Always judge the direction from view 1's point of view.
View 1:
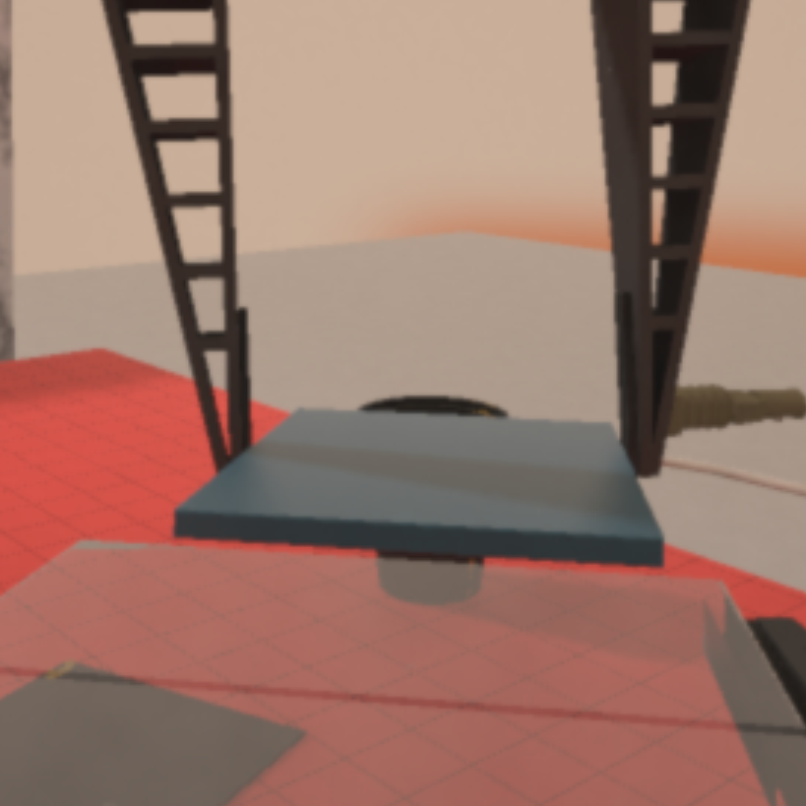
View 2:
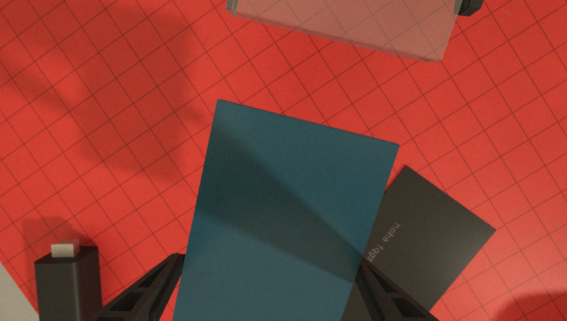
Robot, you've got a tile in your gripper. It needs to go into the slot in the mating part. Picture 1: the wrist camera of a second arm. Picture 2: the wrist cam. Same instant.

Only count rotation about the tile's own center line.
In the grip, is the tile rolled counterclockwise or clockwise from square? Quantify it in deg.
4 degrees clockwise
